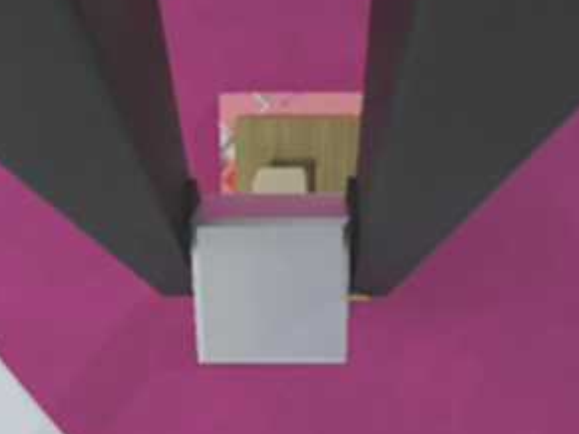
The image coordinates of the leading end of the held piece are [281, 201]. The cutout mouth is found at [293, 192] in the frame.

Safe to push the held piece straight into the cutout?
No. Shift the held piece 3 mm to the right. Then push it straight in.
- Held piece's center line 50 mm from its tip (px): [274, 261]
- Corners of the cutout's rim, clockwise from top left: [270, 160], [316, 160], [316, 223], [271, 223]
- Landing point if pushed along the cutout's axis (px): [282, 193]
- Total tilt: 0°
